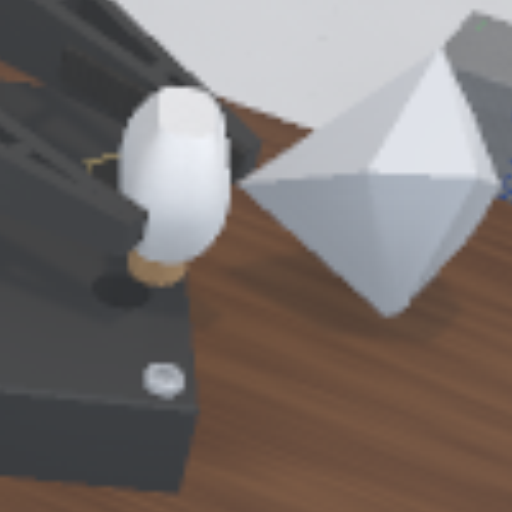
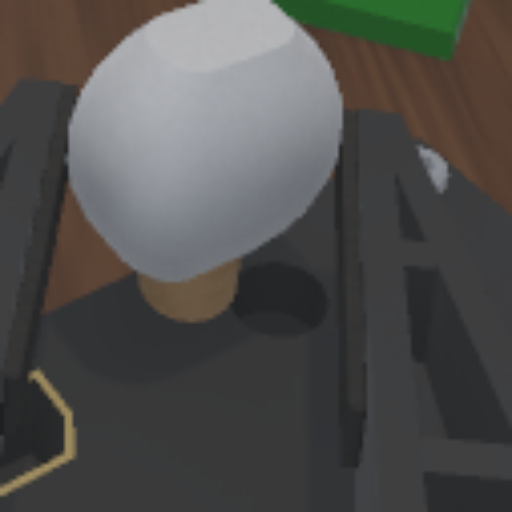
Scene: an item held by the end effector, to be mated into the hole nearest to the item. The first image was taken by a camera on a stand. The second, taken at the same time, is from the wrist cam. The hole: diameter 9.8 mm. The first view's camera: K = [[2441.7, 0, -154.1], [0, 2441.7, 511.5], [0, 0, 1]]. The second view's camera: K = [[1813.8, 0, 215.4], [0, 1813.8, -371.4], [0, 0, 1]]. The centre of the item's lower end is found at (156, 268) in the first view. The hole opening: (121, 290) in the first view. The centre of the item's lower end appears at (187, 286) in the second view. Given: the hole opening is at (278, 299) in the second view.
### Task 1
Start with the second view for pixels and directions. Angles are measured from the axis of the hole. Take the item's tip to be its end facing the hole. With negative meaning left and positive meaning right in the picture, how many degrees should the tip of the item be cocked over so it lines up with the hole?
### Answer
2°
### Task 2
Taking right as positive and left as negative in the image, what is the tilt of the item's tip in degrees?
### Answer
-2°
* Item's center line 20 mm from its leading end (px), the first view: (175, 169)
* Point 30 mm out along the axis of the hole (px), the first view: (153, 135)
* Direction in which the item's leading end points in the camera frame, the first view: [-0.07, 0.73, 0.68]
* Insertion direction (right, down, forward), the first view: [-0.09, 0.75, 0.66]
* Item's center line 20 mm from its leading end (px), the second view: (207, 125)
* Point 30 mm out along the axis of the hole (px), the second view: (306, 51)
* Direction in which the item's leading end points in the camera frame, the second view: [-0.10, 0.91, 0.41]
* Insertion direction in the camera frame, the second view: [-0.07, 0.91, 0.41]
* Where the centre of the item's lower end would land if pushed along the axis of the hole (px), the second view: (186, 288)
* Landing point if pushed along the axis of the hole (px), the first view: (155, 269)
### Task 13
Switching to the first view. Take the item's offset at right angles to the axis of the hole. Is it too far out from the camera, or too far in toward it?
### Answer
Too far out from the camera, 7.7 mm.
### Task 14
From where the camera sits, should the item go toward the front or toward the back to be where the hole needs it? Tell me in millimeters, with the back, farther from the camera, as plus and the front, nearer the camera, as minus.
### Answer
-7.7 mm
